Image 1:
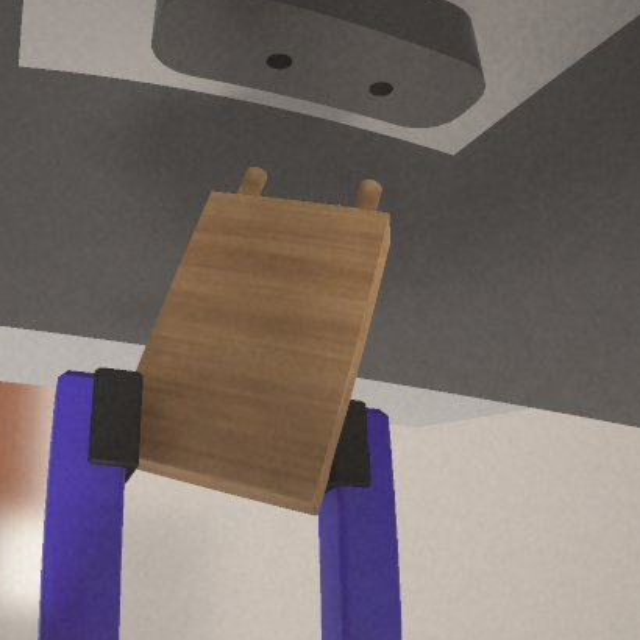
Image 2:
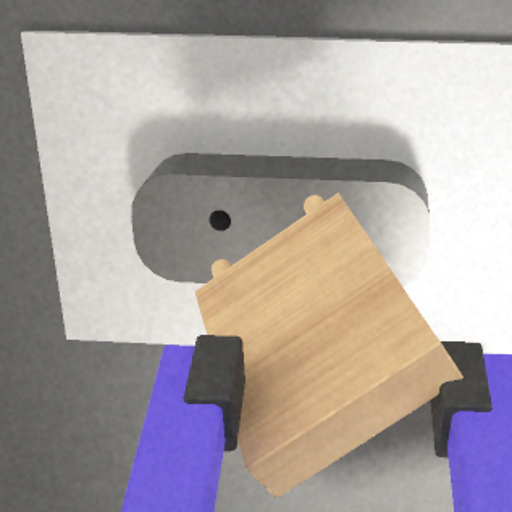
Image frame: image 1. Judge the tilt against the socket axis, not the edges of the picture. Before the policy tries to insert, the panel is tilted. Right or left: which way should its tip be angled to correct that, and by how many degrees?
Left, 14.8 degrees
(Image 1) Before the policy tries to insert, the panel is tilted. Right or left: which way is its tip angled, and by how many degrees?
Right, 14.8 degrees
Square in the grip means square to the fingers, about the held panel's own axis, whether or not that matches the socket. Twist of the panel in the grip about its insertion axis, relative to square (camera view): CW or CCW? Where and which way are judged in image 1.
CCW
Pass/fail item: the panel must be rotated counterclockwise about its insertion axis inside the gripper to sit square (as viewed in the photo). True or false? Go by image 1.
False
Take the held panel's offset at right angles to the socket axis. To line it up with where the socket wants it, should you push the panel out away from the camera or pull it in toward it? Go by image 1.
Pull in
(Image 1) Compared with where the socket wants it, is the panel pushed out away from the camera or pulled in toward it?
Pushed out
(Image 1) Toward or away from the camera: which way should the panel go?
Toward the camera
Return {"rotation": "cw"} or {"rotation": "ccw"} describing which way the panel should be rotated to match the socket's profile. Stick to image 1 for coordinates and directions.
{"rotation": "cw"}
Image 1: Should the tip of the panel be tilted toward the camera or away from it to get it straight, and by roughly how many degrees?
Toward the camera, 13.3°
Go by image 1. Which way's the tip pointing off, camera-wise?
Away from the camera.
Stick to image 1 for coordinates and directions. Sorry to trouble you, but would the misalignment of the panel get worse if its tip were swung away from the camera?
Yes
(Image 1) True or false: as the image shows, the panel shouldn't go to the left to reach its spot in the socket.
True
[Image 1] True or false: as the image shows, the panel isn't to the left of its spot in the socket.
False
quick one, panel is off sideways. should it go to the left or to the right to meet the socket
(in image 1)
to the right
